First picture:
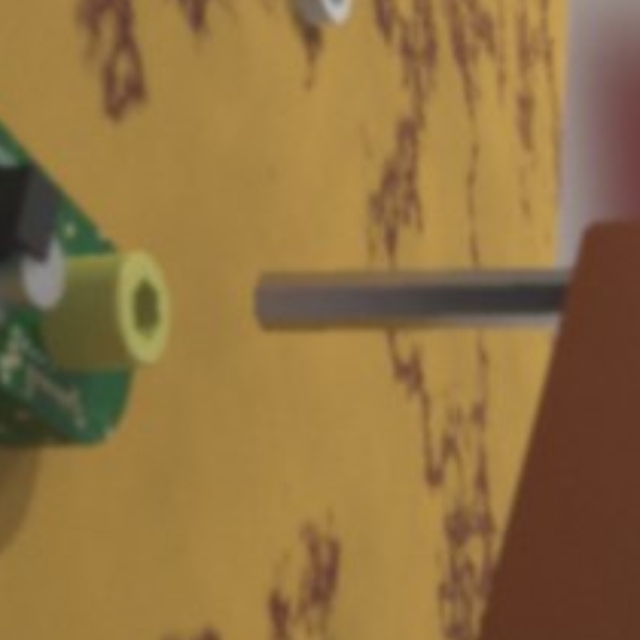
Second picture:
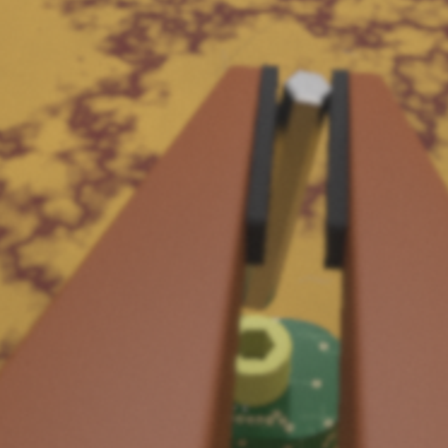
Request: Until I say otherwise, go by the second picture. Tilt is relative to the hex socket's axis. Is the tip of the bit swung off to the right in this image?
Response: No.
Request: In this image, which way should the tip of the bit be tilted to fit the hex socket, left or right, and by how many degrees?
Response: Right, 9 degrees
